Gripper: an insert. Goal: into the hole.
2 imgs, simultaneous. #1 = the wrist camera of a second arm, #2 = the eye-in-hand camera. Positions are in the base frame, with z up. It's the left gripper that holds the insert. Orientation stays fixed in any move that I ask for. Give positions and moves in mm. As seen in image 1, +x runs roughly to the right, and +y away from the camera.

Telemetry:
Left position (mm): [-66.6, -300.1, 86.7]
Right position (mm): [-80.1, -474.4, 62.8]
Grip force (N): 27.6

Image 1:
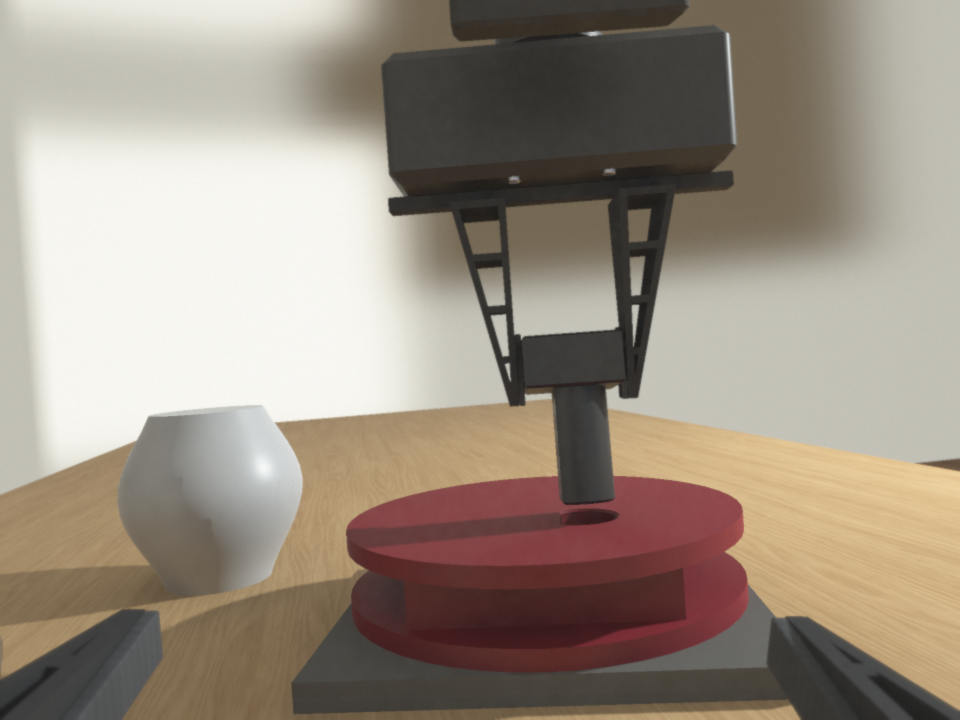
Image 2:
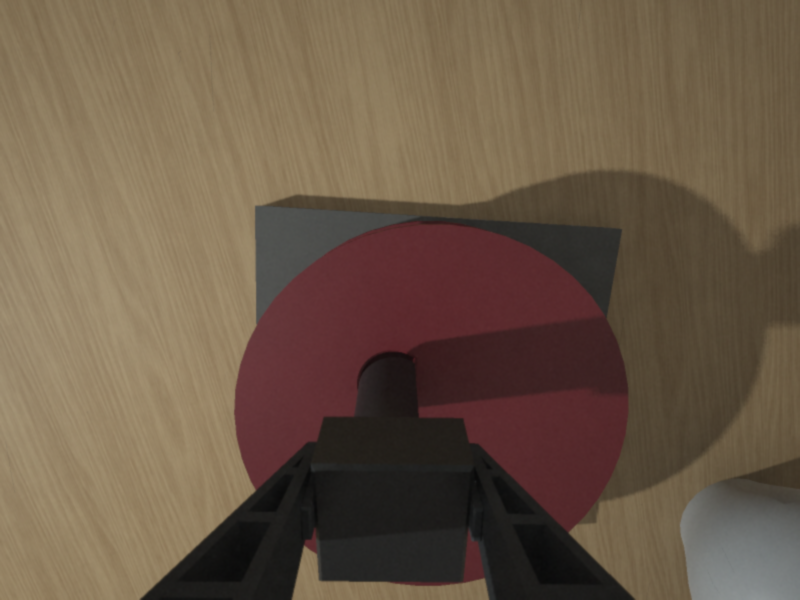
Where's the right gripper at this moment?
[-80.1, -474.4, 62.8]

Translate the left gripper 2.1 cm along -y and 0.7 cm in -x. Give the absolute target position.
[-73.6, -321.1, 86.7]

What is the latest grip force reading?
27.6 N
